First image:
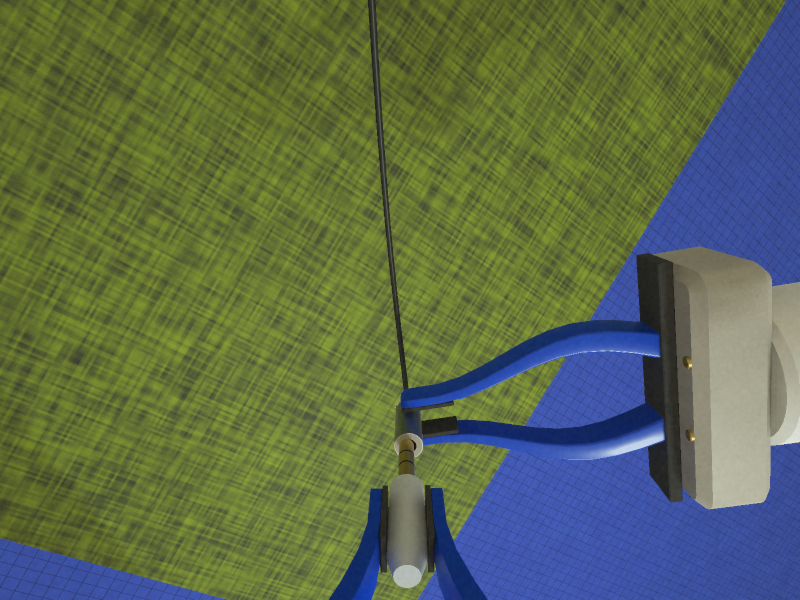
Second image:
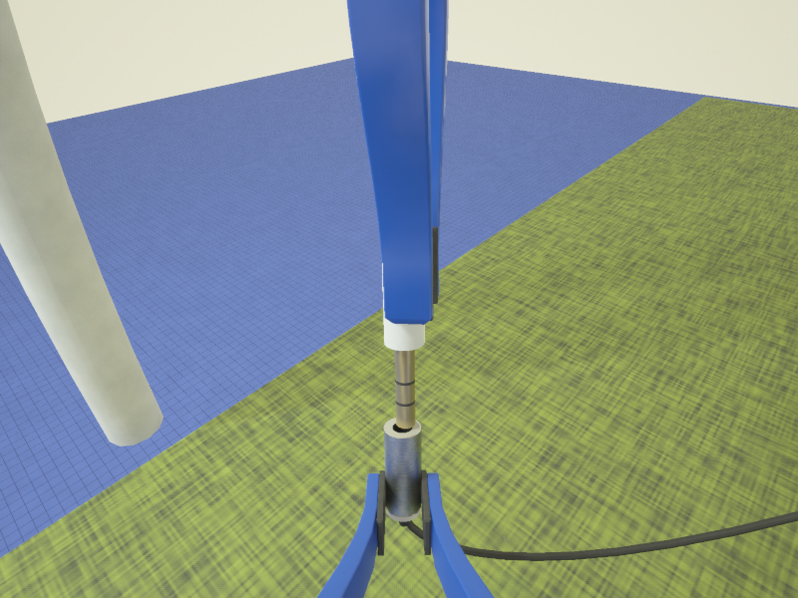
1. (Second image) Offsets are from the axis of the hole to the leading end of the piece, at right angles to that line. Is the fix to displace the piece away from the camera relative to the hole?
No
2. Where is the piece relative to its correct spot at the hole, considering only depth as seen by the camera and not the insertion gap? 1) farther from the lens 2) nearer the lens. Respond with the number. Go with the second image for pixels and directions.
1
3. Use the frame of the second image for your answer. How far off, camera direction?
0.8 mm too far from the camera.
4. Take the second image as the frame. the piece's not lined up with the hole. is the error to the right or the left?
to the right
